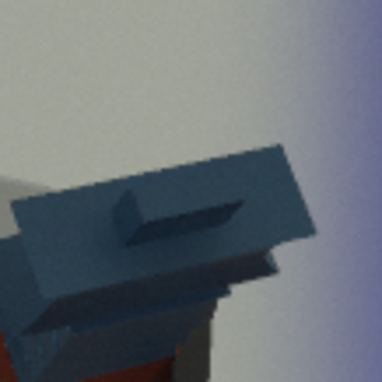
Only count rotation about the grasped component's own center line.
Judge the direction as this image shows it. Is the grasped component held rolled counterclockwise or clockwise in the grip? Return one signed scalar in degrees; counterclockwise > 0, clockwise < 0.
25
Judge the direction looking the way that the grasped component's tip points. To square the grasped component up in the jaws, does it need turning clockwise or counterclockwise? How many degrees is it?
25° counterclockwise
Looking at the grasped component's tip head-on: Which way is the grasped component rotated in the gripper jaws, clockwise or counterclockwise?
Counterclockwise
